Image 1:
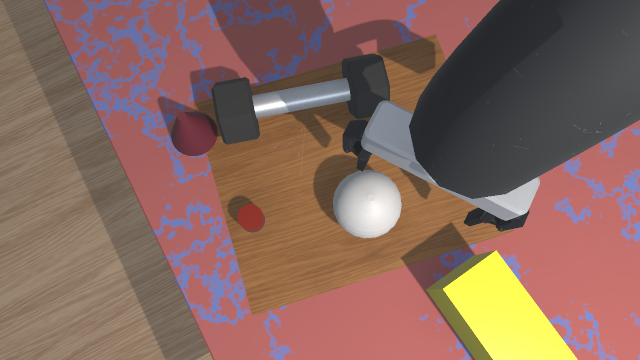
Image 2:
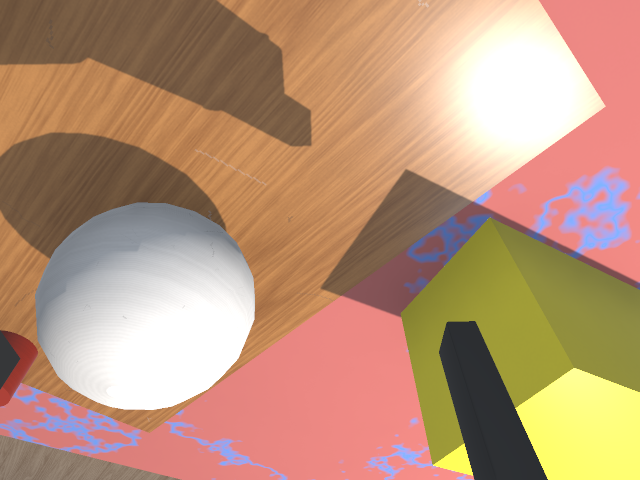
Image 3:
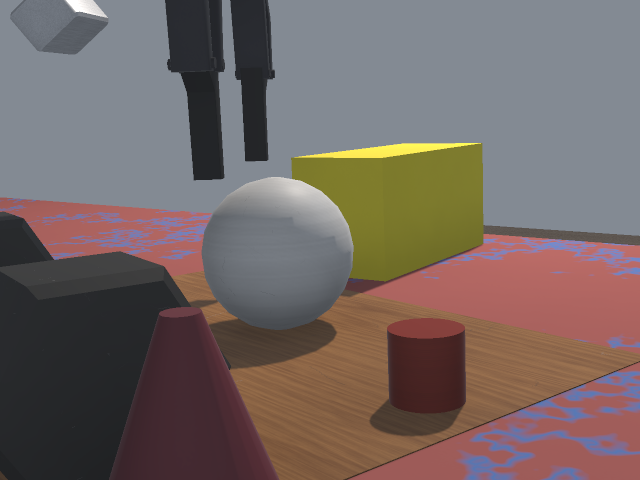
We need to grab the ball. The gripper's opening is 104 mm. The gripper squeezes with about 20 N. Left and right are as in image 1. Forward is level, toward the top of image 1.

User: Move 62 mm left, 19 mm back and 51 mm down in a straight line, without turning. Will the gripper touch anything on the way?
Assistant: No
